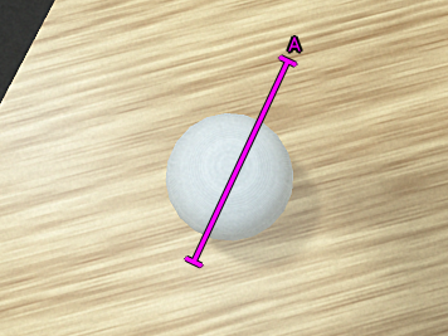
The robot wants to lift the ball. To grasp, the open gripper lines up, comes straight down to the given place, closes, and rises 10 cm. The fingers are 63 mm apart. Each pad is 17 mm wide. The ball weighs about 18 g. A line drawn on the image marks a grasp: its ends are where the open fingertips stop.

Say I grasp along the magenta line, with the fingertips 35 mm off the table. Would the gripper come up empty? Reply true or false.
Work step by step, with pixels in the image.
Open fingertips: (193, 261) and (287, 61)
Way in: clear.
The fingers overlap it by 4 mm from their tips.
They meet a corner or a slope.
That's too steep for friction to hold.
Answer: true
